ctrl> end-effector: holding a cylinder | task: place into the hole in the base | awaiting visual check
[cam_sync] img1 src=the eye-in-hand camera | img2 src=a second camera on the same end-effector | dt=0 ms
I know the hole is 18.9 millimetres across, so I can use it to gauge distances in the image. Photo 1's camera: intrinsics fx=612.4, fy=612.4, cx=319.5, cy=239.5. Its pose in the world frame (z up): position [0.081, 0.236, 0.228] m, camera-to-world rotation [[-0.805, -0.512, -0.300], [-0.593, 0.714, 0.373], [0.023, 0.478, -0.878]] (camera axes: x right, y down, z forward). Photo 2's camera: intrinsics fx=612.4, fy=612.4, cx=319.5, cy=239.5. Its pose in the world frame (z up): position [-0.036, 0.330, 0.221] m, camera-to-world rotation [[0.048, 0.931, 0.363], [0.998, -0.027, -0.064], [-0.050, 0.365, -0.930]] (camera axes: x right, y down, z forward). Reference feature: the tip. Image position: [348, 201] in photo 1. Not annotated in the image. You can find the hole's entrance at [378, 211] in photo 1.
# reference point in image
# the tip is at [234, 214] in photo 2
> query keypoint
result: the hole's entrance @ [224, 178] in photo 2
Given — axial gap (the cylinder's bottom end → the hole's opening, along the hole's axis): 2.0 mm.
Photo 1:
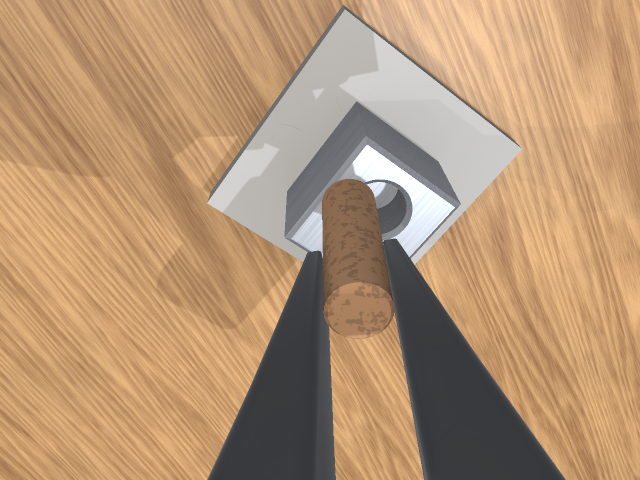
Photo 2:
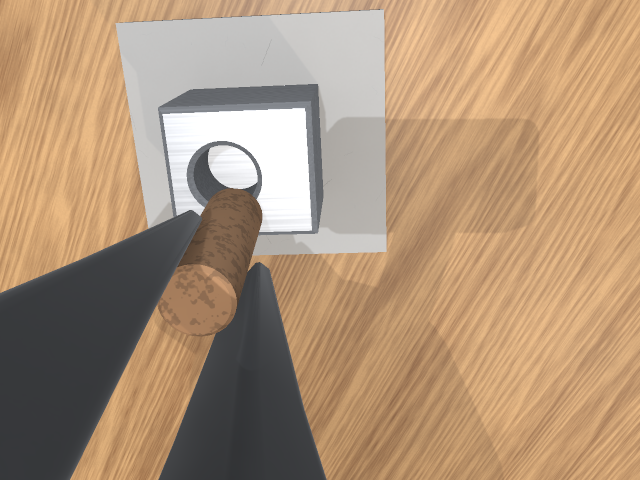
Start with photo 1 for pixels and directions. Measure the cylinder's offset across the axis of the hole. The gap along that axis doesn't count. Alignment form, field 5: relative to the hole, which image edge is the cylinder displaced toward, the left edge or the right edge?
Left edge
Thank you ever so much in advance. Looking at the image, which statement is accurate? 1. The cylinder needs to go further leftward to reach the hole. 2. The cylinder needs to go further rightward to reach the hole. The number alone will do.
2
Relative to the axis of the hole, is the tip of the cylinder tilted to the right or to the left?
Right
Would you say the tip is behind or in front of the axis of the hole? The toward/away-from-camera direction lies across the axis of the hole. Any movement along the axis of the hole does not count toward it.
In front
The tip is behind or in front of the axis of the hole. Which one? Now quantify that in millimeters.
In front, 6.4 mm
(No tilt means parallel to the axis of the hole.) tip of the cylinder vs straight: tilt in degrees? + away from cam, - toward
-2°
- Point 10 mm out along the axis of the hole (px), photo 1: [381, 225]
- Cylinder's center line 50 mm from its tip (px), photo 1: [357, 294]
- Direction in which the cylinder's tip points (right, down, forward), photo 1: [0.00, -0.51, 0.86]
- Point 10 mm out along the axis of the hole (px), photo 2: [217, 188]
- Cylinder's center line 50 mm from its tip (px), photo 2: [202, 287]
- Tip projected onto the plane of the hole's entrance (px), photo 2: [235, 212]
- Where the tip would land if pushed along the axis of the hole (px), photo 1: [348, 199]
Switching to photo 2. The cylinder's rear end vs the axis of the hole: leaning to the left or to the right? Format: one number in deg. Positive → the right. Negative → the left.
+2
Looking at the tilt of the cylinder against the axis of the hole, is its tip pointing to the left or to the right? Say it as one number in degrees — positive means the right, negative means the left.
-2
